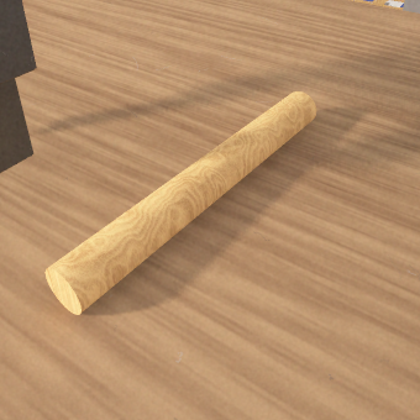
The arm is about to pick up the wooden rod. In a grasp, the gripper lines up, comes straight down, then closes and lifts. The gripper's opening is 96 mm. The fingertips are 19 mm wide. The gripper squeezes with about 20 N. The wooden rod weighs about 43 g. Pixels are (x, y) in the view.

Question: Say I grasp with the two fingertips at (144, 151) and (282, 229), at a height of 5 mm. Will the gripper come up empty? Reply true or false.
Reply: false
